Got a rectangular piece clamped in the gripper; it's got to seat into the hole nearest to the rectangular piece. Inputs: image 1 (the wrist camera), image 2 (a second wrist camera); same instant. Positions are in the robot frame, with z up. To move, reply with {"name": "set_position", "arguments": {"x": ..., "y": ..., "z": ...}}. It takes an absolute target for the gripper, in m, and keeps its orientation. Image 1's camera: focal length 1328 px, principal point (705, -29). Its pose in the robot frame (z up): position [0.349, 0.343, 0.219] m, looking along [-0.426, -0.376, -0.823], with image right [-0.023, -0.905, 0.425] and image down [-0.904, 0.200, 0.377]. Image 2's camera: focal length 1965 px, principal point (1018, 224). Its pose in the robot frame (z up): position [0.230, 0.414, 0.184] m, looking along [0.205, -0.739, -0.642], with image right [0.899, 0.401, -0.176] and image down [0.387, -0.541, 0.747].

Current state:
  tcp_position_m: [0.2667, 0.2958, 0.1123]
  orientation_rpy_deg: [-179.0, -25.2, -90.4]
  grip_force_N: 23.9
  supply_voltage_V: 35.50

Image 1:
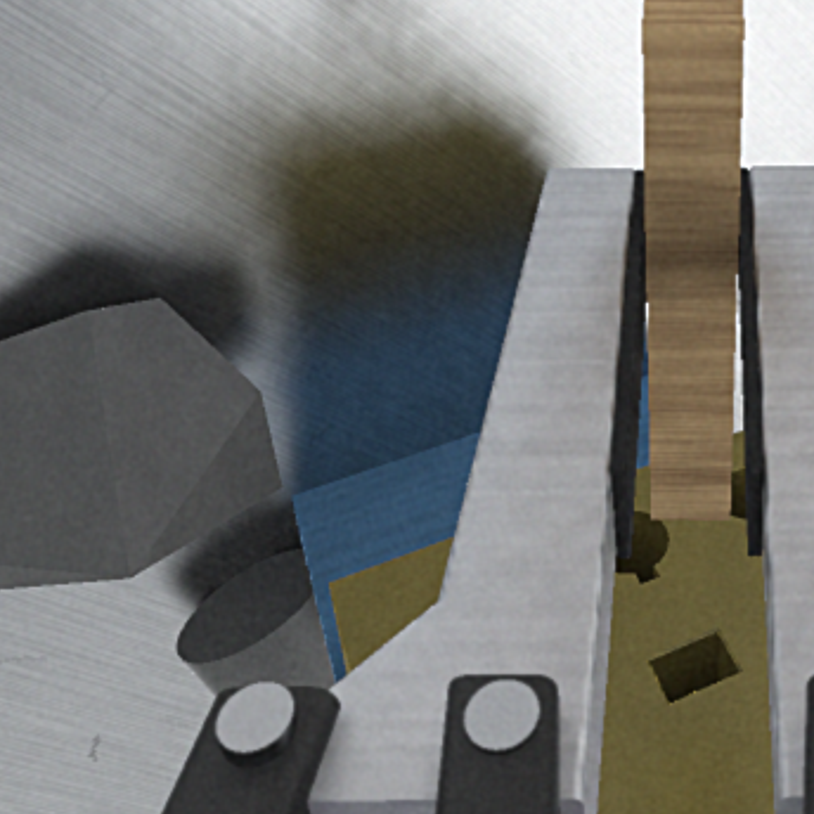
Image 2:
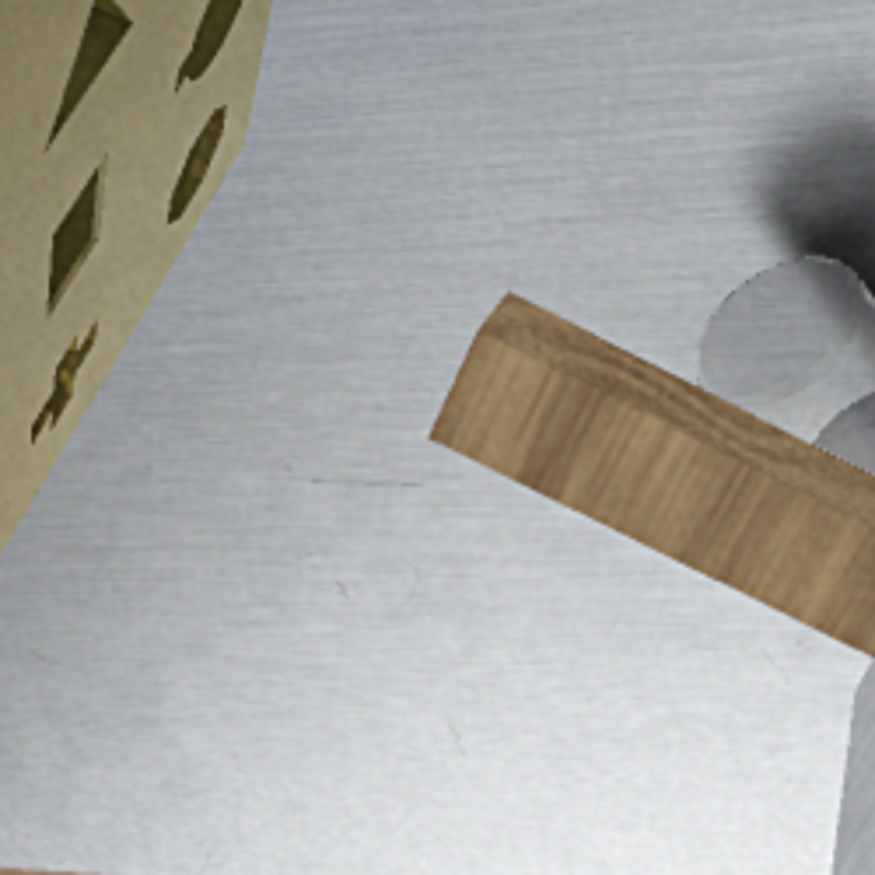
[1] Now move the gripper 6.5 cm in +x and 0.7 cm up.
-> {"name": "set_position", "arguments": {"x": 0.3317, "y": 0.2958, "z": 0.1193}}

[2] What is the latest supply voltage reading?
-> 35.50 V

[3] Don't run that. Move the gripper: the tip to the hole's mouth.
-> {"name": "set_position", "arguments": {"x": 0.2419, "y": 0.2973, "z": 0.1149}}
